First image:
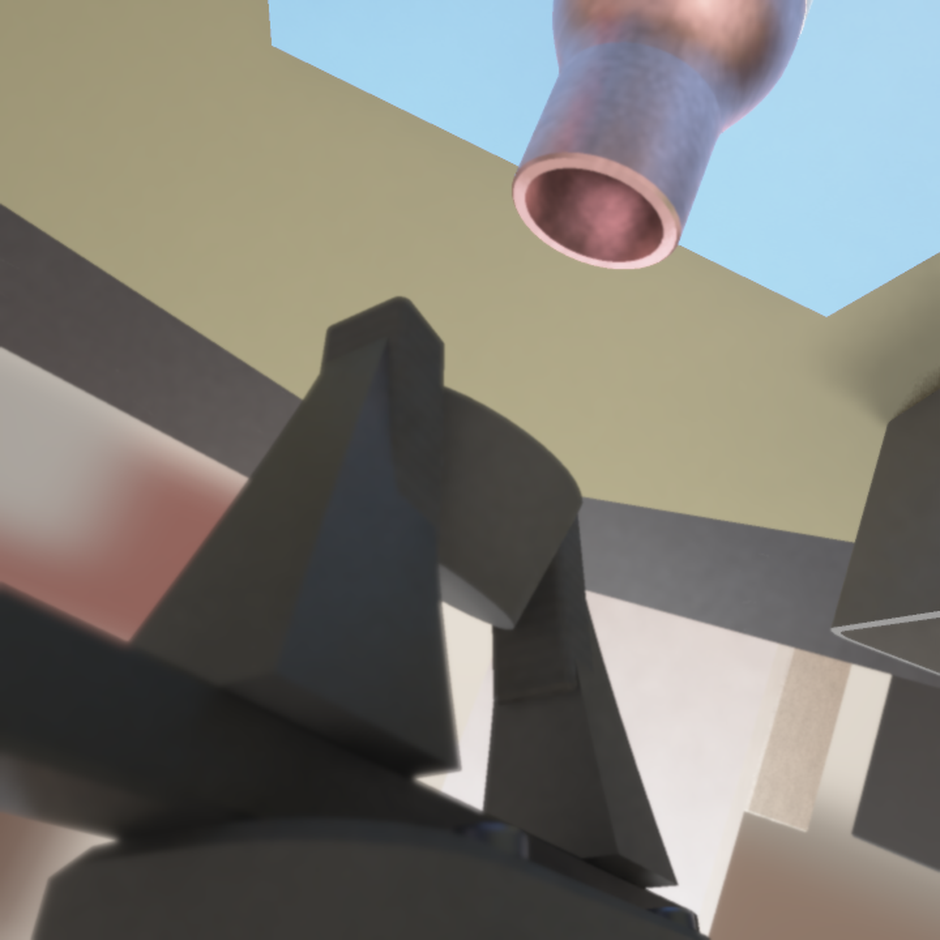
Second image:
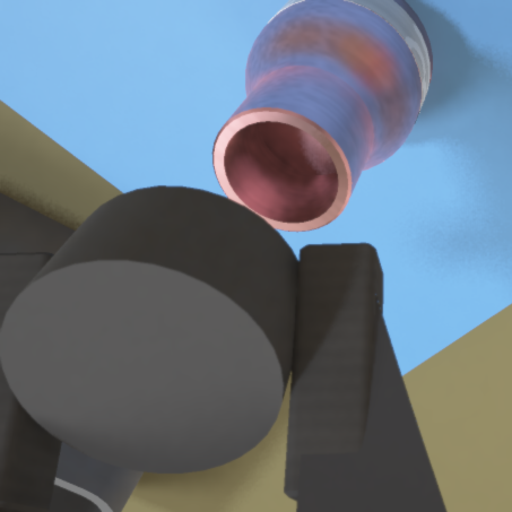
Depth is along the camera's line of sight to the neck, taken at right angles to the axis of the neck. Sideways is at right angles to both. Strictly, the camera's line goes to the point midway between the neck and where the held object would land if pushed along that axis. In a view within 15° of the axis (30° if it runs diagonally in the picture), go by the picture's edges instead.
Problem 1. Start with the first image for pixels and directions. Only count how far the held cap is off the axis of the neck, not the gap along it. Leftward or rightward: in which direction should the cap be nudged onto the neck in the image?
Rightward
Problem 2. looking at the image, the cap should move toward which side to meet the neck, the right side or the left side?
the right side
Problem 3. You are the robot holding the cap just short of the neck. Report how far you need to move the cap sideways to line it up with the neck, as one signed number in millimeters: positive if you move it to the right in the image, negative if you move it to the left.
+2.1 mm
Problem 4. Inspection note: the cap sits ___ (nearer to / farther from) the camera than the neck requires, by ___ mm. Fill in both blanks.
Farther from, 1.7 mm
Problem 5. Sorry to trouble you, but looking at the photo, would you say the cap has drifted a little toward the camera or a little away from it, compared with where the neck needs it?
away
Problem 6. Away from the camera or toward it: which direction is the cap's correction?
Toward the camera.
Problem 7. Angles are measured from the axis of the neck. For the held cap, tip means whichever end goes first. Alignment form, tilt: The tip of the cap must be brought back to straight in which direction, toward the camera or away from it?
The tip must be brought back 3° toward the camera.
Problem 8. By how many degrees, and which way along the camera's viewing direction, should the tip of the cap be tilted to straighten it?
3° toward the camera
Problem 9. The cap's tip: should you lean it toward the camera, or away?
toward
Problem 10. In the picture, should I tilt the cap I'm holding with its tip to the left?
Yes
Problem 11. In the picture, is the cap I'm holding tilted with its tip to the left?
No
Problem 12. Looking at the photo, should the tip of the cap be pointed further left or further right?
It should be pointed further left.
